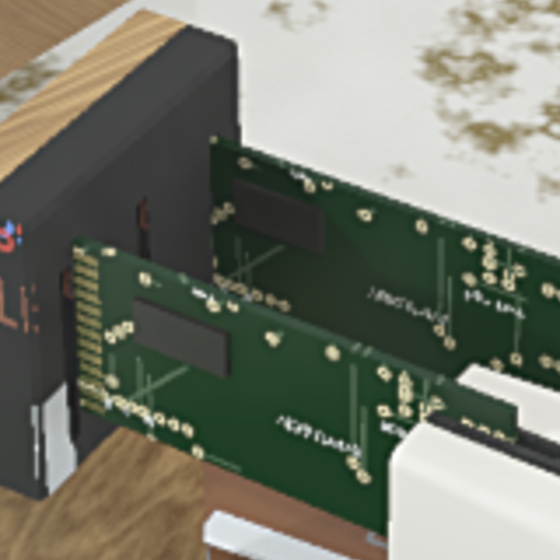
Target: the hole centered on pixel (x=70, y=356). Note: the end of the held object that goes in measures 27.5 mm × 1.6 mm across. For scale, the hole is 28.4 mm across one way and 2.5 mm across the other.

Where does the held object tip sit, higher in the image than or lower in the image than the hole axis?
higher

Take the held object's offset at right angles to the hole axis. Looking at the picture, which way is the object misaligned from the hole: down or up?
Up

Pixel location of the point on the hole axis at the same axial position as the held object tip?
(81, 360)

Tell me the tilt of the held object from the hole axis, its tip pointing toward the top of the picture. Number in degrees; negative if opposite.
0

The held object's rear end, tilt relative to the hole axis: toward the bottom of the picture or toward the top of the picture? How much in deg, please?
0°

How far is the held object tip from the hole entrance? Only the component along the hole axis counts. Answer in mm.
1.7 mm

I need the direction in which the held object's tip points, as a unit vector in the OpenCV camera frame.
[-0.85, -0.26, 0.46]

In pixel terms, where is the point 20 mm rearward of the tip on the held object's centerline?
(207, 374)

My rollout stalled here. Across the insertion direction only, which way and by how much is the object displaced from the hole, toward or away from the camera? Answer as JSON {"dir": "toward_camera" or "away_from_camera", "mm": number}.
{"dir": "toward_camera", "mm": 4.4}

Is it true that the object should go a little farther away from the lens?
Yes

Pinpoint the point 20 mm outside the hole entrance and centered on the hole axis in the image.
(197, 407)

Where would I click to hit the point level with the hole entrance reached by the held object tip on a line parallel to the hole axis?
(67, 318)

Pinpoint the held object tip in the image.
(78, 322)
